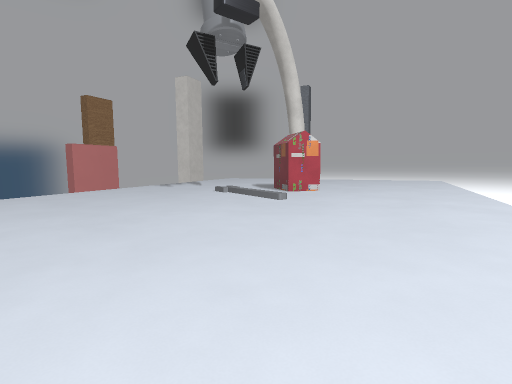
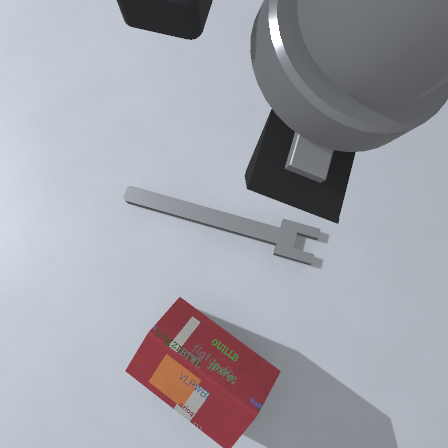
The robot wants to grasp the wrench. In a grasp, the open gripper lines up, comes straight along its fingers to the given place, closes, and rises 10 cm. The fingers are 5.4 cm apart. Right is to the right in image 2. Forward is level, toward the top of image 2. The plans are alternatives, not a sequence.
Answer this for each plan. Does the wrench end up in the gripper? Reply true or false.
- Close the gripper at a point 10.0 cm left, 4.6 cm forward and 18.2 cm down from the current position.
false
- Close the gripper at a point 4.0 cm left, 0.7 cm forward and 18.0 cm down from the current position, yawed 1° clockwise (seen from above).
true
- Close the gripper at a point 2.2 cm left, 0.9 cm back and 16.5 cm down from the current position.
false
